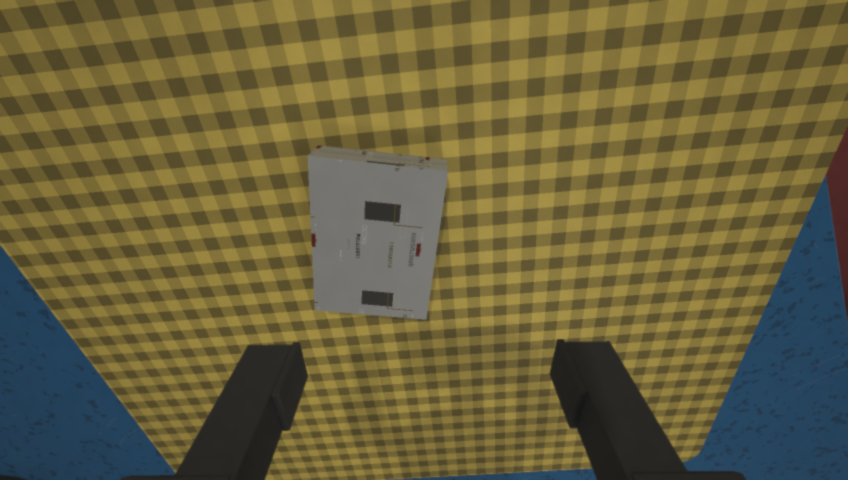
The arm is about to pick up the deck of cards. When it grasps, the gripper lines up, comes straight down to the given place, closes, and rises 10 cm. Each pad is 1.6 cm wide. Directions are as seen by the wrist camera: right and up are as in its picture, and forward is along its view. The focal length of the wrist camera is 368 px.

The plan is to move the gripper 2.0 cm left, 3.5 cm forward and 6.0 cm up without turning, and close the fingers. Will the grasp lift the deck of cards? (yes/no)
no

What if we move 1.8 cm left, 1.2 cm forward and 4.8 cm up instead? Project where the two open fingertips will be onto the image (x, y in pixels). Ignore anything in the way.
[265, 216] and [491, 214]

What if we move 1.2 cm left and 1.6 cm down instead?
[267, 406] and [515, 403]

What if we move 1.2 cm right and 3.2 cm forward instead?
[357, 334] and [554, 332]

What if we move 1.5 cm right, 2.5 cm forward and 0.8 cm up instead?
[362, 318] and [568, 316]
